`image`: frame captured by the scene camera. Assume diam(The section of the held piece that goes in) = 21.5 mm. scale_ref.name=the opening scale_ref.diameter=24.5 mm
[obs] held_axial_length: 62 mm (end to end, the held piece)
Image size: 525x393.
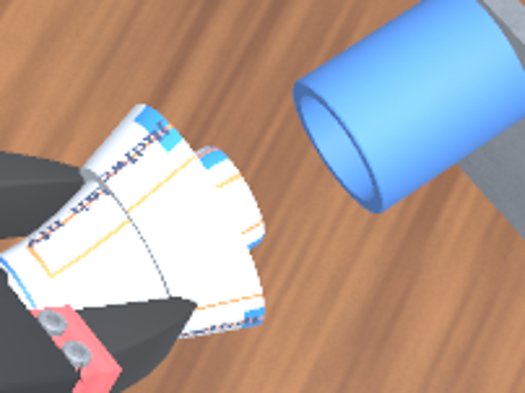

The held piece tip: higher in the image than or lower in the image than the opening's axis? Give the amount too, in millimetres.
higher, 3 mm

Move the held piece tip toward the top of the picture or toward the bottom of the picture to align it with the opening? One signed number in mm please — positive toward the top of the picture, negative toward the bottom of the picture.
-3

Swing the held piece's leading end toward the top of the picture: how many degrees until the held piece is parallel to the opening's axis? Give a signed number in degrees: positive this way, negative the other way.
+4
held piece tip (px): [236, 193]
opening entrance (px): [336, 148]
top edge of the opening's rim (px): [302, 96]
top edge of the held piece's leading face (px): [210, 147]
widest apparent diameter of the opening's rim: 124 px
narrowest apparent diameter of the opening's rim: 31 px
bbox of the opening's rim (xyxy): [300, 95, 373, 201]
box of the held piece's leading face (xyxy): [208, 146, 264, 239]
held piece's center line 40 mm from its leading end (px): [52, 296]
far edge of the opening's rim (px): [323, 156]
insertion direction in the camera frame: [0.76, -0.49, 0.42]
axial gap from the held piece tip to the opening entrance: 21 mm
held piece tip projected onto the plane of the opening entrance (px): [326, 134]
